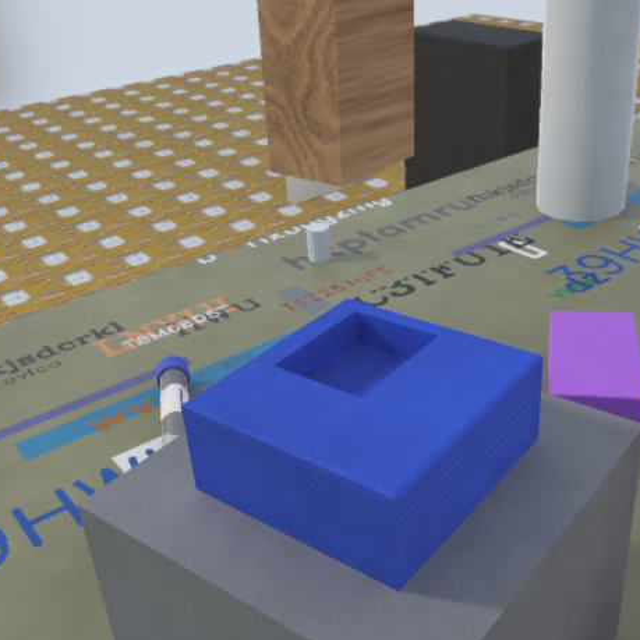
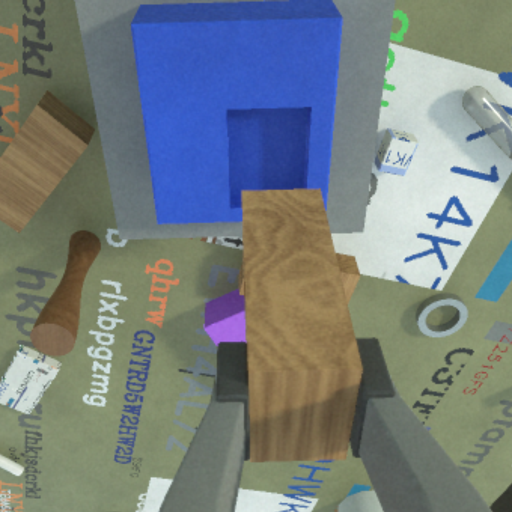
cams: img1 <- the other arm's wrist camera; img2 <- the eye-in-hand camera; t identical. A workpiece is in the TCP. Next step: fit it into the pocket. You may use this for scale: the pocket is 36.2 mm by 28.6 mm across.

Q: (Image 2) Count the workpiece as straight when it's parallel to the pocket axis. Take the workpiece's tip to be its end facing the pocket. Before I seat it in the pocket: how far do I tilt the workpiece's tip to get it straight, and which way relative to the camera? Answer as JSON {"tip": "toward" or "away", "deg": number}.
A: {"tip": "away", "deg": 2}
